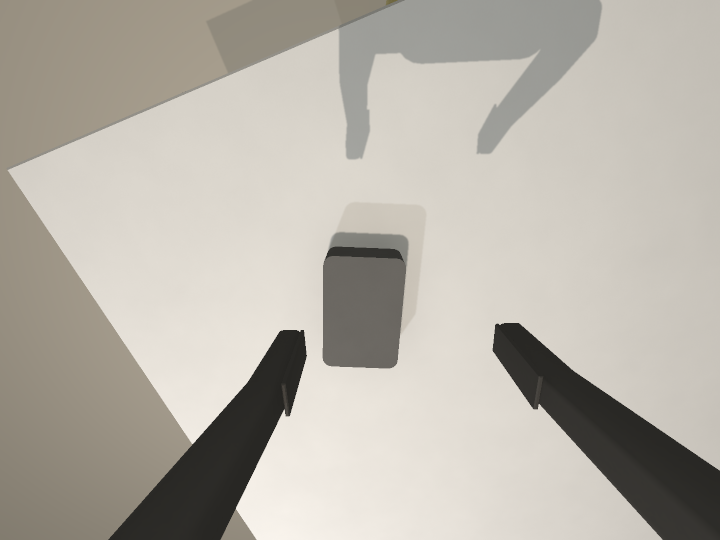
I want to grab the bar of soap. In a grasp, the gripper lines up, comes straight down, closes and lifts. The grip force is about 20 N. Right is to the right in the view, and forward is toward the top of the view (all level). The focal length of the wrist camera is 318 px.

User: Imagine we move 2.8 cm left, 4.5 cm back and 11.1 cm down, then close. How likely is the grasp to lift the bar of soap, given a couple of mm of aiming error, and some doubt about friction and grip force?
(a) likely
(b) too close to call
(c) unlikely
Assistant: c

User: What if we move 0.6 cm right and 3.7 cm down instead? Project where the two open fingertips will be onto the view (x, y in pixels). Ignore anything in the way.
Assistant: (332, 297) and (472, 292)

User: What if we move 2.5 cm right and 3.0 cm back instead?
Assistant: (380, 419) and (552, 414)
